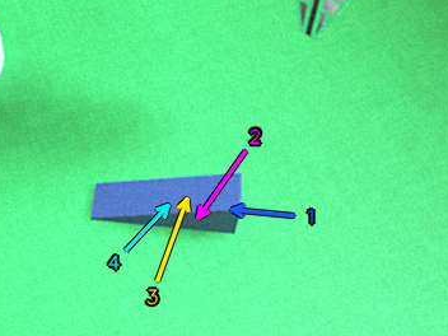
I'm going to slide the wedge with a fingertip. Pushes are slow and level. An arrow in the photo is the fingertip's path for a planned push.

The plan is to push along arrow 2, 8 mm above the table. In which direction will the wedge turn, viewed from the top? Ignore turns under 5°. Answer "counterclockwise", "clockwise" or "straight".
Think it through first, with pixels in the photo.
The push goes from (244, 151) to (198, 217).
In the photo, it goes mostly down.
The center of mass is at (185, 202).
The push's line passes right of the center of mass.
Pushing down, right of the center of mass, turns it clockwise.
Answer: clockwise
